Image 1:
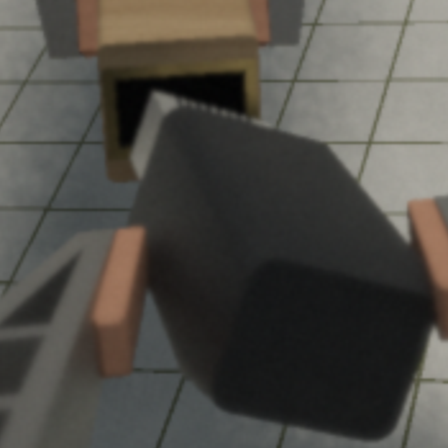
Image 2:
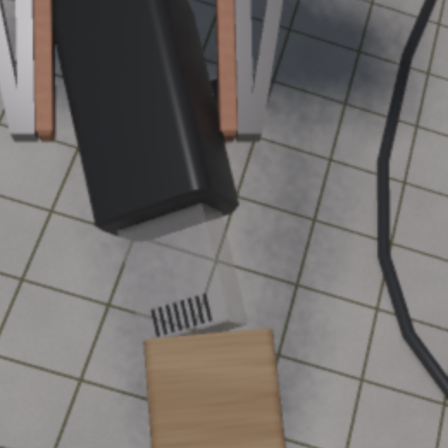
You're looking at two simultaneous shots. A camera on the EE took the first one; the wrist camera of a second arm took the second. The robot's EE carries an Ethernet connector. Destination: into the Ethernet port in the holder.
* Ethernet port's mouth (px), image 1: [181, 109]
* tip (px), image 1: [200, 139]
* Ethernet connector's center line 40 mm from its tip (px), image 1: [298, 306]
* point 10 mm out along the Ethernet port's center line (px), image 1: [186, 157]
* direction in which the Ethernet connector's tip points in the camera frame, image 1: [-0.29, -0.24, 0.93]
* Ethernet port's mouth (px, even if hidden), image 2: [209, 351]
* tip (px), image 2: [196, 335]
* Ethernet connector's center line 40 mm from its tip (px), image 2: [127, 34]
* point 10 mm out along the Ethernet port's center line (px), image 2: [202, 274]
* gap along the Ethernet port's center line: 2.9 mm
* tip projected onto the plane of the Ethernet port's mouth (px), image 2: [198, 357]
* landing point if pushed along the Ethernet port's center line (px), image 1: [198, 126]

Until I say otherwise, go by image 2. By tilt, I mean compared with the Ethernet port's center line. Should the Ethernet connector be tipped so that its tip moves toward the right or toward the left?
Its tip should move toward the left.

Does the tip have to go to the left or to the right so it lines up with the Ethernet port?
right

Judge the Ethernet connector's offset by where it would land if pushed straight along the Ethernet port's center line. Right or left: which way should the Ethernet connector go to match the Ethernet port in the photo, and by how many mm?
Right, 1.5 mm

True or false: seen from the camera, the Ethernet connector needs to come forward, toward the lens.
True

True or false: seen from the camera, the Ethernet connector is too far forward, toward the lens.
False

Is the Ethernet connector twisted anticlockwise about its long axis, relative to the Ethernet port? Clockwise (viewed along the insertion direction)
no

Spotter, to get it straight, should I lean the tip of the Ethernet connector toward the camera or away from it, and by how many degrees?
Toward the camera, 8°

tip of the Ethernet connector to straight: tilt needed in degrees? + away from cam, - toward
-8°

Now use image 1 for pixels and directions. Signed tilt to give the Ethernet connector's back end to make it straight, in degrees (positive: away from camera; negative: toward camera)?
+8°

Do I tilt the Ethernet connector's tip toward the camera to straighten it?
Yes.
